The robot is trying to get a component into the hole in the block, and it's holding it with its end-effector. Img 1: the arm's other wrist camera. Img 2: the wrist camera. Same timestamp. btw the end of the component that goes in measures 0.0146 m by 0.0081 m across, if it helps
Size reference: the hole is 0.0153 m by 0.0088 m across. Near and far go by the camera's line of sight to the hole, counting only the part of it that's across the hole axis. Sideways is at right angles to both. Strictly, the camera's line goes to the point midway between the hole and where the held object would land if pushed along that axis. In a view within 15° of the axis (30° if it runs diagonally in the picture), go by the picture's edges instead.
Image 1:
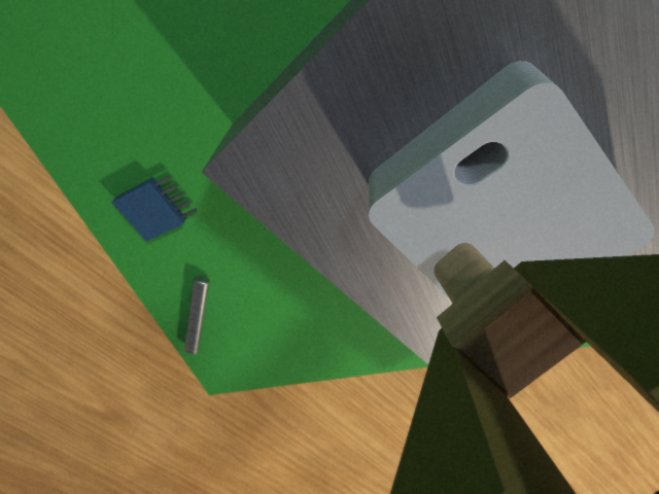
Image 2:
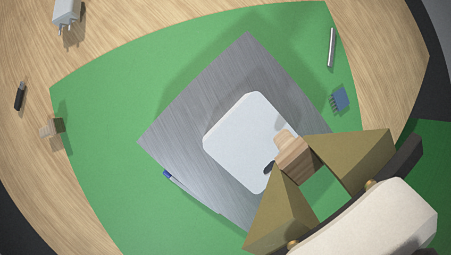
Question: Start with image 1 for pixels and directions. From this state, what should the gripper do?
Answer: Tilt the component's tail end 12° left and 11° farther from the camera, pivoting on its tip. Twist it 2° clockwise, as seen from its tail end. Move the component 15.4 mm right and 23.8 mm closer to the camera. Then slide it straight in.

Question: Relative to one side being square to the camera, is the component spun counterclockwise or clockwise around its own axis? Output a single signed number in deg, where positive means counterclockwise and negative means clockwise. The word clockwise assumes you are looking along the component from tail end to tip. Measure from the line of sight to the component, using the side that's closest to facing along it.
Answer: 6

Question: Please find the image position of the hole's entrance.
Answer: (480, 164)

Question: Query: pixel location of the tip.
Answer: (455, 262)

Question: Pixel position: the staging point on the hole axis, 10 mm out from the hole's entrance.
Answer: (488, 181)

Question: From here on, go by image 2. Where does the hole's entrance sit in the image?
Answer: (271, 168)

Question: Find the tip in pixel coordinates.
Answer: (281, 136)

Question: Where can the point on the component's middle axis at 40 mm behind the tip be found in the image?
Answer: (301, 164)

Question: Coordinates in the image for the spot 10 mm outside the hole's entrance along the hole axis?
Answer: (275, 172)

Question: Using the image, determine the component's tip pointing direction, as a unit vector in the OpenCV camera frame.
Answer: [-0.03, -0.36, 0.93]

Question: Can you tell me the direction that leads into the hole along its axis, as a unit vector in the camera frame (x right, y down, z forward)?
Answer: [-0.14, -0.11, 0.98]

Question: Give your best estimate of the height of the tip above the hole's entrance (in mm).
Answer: 9.4 mm

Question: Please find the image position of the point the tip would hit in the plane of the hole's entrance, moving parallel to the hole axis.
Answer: (276, 134)

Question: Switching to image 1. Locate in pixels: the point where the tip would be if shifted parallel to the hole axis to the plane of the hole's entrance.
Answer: (450, 244)

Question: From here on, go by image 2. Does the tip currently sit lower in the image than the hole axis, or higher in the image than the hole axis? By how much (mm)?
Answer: higher, 25.8 mm

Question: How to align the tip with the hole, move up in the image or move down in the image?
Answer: down
